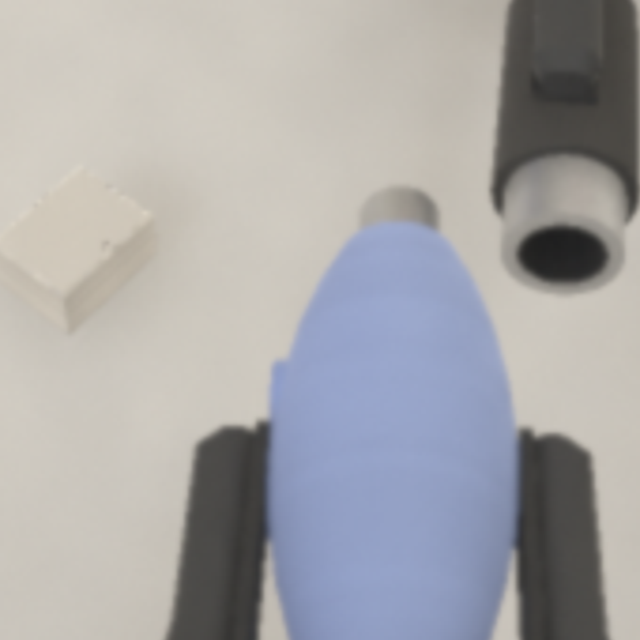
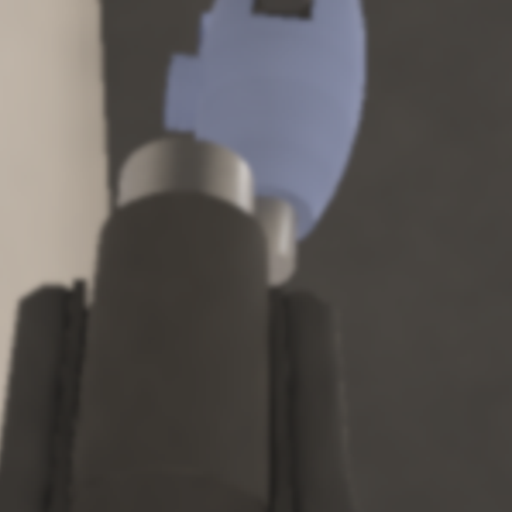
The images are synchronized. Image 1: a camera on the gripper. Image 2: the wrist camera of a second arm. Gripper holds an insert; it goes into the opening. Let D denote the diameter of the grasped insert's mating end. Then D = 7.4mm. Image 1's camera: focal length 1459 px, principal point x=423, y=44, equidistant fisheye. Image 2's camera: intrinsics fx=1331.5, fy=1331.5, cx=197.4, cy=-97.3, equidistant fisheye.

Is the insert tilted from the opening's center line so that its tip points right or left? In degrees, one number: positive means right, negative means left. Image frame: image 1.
-5
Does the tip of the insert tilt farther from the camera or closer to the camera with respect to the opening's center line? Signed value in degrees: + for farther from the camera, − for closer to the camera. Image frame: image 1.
6
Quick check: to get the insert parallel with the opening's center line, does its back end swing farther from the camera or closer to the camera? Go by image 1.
farther
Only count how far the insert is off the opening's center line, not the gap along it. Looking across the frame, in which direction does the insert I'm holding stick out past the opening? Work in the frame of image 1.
To the left.
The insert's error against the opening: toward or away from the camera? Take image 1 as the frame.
Toward
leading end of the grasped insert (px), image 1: x=399, y=214
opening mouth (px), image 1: x=562, y=255
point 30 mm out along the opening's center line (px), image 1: x=548, y=524
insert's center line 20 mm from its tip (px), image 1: x=395, y=379
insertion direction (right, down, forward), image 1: [0.10, -0.66, 0.75]
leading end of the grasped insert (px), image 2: x=256, y=267
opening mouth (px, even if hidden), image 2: x=186, y=183
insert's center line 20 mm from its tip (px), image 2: x=275, y=122
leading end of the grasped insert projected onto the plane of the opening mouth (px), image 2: x=256, y=291
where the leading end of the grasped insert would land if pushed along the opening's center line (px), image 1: x=403, y=189
